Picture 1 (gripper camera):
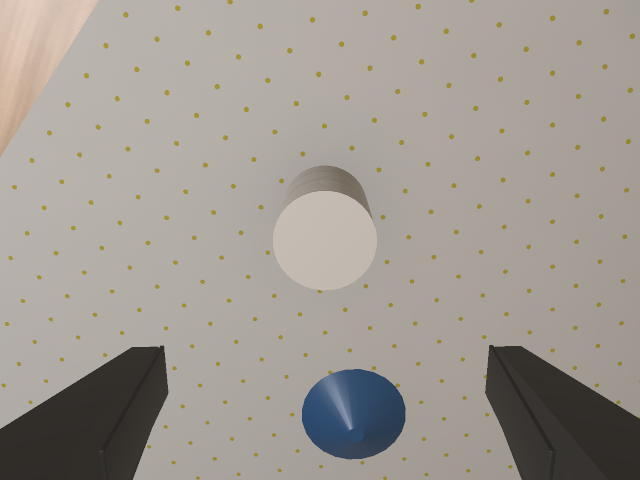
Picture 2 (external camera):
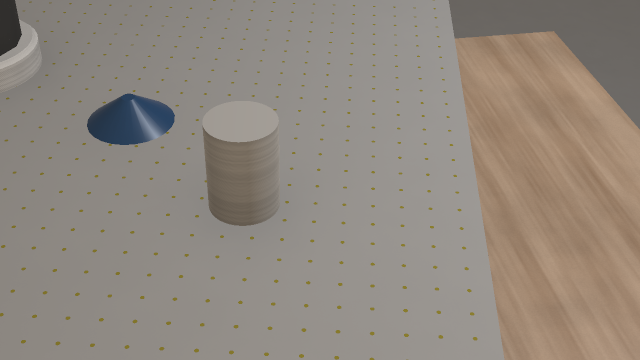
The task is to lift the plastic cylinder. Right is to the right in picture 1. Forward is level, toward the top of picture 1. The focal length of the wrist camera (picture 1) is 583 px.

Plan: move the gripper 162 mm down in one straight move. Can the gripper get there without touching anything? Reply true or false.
true

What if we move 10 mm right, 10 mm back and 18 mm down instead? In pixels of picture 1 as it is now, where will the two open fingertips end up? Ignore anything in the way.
[236, 366] and [508, 366]

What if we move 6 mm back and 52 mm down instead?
[216, 296] and [436, 296]

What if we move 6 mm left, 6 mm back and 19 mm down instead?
[162, 351] and [435, 351]

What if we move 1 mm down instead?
[166, 367] and [484, 367]

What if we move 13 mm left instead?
[100, 369] and [420, 368]

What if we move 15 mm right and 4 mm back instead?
[242, 387] and [560, 386]
